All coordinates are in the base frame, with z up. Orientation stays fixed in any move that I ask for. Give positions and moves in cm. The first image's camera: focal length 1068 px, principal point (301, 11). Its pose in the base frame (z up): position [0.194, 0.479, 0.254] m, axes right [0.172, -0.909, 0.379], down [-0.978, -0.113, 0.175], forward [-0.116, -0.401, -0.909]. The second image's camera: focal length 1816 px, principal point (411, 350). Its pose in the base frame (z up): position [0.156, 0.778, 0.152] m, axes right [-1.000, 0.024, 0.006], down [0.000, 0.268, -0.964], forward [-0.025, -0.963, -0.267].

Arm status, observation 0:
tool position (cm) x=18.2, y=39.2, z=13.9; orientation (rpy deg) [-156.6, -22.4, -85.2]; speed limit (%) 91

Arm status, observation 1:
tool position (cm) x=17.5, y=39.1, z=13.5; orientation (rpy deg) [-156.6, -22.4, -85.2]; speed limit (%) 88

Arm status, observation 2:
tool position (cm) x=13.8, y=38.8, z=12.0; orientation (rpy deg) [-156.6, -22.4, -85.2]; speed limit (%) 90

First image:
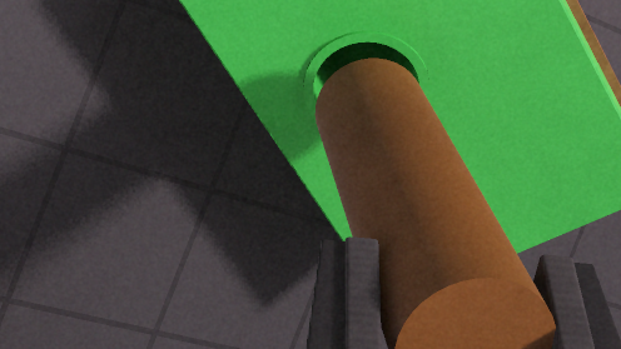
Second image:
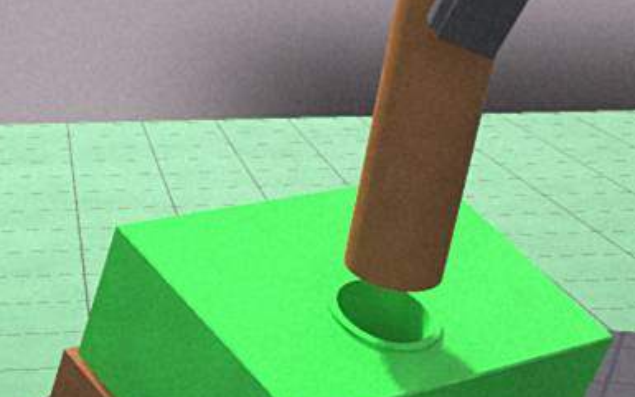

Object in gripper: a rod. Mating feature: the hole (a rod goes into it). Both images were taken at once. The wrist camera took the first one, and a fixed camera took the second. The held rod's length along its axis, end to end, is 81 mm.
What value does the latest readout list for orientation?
[-156.6, -22.4, -85.2]
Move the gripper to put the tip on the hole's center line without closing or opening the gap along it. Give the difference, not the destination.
x=-0.2, y=0.0, z=-0.1
